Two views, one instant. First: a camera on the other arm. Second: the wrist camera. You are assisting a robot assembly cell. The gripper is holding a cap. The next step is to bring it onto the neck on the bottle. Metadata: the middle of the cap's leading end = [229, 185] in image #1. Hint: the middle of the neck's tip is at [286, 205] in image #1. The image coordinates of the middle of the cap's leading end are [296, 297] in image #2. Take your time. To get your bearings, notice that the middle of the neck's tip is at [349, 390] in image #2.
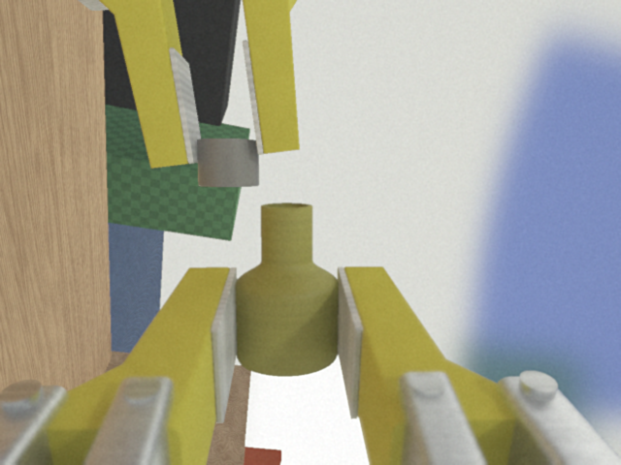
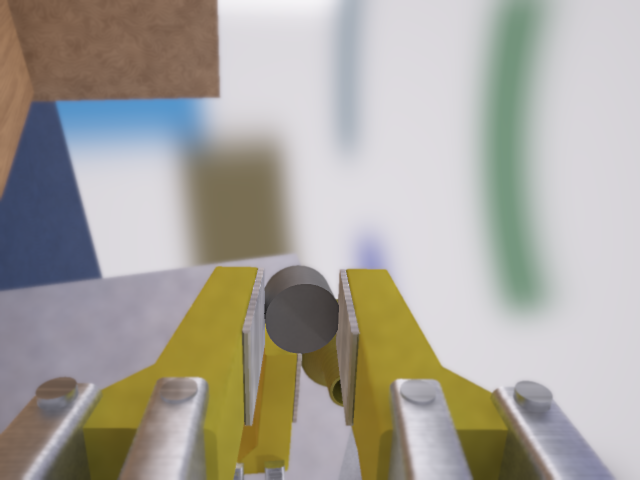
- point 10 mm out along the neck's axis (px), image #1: [286, 160]
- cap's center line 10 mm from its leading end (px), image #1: [228, 150]
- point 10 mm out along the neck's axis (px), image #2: [357, 413]
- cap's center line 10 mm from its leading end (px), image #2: [301, 313]
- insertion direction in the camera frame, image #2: [-0.15, -0.31, 0.94]
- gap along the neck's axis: 2.2 mm
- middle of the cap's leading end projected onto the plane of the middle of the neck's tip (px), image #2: [296, 293]
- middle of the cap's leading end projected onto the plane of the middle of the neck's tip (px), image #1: [229, 193]
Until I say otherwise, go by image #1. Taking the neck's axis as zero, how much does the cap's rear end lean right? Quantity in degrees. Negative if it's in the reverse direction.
0
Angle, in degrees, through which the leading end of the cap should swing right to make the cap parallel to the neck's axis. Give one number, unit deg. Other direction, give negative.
0
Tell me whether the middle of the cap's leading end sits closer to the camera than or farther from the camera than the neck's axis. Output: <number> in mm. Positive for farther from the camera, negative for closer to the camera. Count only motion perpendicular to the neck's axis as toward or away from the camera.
31.6
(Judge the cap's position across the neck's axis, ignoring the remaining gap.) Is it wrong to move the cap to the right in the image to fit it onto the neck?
No
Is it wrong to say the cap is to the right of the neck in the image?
Yes
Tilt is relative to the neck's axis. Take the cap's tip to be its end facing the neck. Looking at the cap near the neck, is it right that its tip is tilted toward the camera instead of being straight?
Yes
